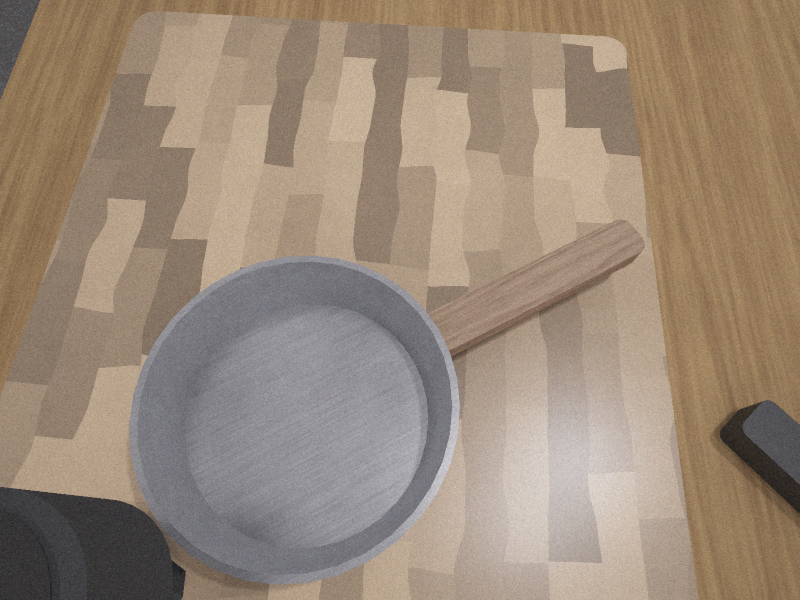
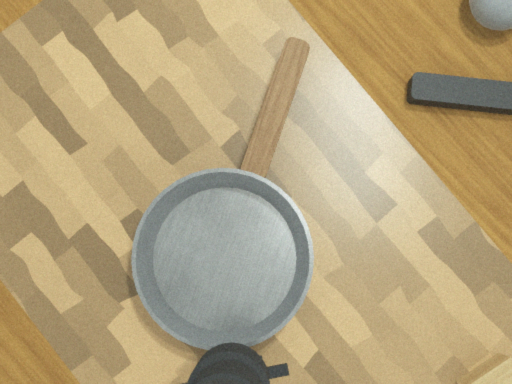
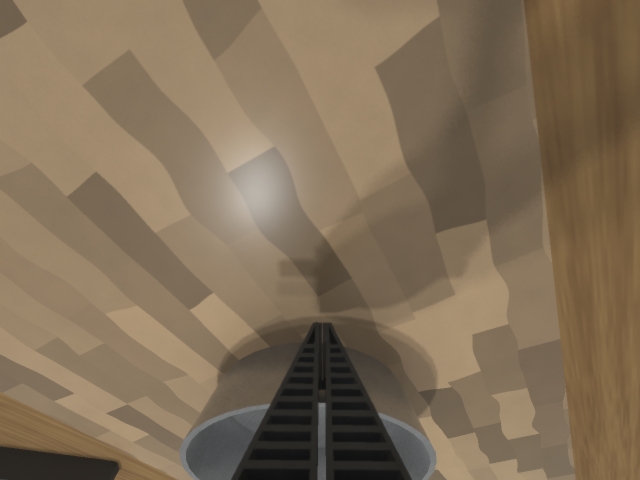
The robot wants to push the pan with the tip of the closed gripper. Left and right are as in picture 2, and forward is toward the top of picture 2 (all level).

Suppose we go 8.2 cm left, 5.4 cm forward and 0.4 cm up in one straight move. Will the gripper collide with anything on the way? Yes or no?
Yes
